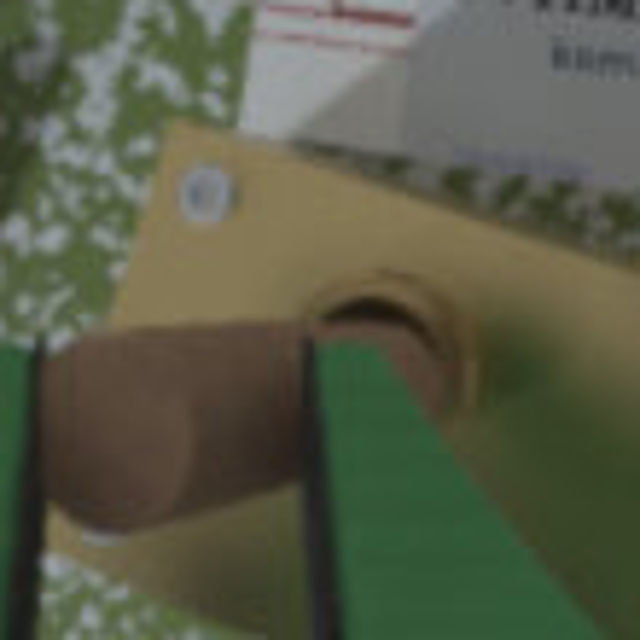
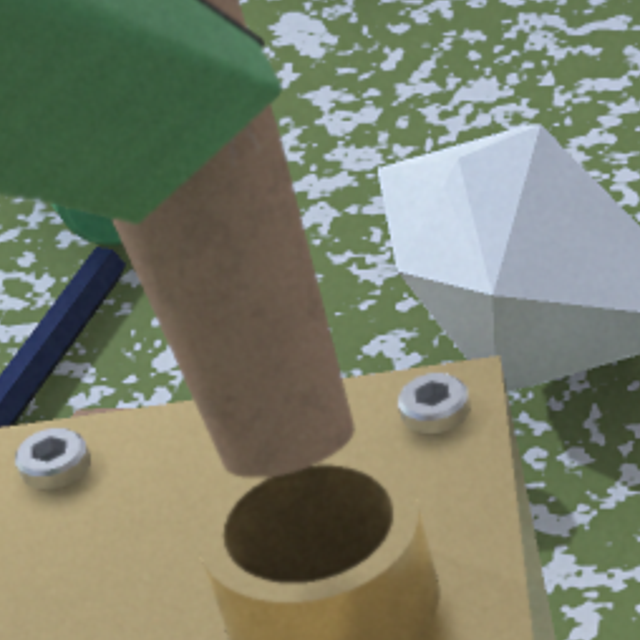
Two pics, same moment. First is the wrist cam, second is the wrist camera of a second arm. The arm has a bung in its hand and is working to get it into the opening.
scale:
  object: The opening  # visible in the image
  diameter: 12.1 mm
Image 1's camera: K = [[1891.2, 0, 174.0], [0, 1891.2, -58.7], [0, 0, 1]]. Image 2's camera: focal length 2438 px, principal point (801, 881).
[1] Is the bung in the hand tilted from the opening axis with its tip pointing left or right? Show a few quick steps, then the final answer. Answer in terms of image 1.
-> Tip at (387, 383)
30 mm back along its center line: (183, 419)
If it were straight, that would be at (311, 423)
The difference has a component of 133.1 px left
At about 15.23 px/mm, that's 133.1 / 15.23 = 8.7 mm
Its back end leans asin(8.7 / 30) = 17° that way, so its tip points right
Answer: Right
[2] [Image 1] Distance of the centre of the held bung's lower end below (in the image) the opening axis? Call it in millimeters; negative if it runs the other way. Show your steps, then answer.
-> Tip at (387, 383), opening at (371, 370)
Gap along the axis ≈ 9.6 mm
Pushed straight in, it lands at (406, 373)
Its miss has a component of 2.9 px down in the image
Scale that way ≈ 12.29 px/mm
Offset = 2.9 / 12.29 = 0.2 mm
Answer: 0.2
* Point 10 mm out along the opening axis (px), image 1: (350, 380)
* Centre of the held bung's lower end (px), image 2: (288, 444)
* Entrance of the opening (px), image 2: (308, 523)
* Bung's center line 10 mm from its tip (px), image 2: (240, 306)
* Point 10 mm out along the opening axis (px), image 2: (276, 414)
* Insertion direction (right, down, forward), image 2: [0.06, 0.62, 0.78]
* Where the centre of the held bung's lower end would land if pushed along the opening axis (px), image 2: (319, 548)
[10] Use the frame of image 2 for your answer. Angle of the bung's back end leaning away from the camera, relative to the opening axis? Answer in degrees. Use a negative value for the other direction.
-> 17
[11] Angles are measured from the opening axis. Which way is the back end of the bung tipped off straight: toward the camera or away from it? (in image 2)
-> The back end is tipped away from the camera.
